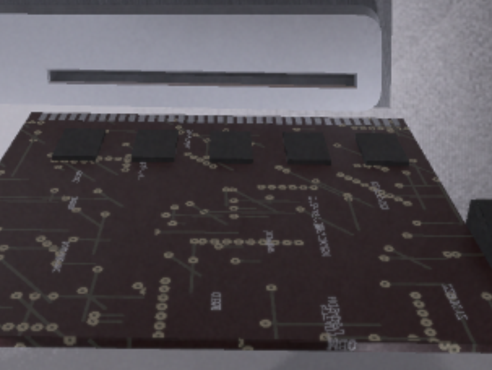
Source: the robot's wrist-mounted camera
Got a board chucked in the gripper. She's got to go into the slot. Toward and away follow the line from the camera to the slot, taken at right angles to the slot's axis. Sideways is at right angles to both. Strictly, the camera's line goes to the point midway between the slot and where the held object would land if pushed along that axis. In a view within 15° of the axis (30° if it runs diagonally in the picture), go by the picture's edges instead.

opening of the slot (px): (197, 78)
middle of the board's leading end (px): (217, 118)
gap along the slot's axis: 31.9 mm
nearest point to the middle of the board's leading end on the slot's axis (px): (170, 130)
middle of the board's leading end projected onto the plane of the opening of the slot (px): (237, 67)
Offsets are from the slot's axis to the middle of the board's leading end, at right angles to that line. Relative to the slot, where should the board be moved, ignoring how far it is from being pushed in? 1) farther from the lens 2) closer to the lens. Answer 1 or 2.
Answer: 1
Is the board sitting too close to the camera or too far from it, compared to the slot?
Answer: Too close
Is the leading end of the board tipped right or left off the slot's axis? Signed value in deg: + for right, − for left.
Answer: -8
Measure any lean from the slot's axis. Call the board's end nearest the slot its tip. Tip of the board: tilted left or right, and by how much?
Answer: Left by 8°
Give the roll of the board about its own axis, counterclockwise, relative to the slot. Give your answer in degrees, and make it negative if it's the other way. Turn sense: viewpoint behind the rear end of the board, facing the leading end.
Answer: -3
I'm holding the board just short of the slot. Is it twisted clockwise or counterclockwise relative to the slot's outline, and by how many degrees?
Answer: Clockwise, 3 degrees.
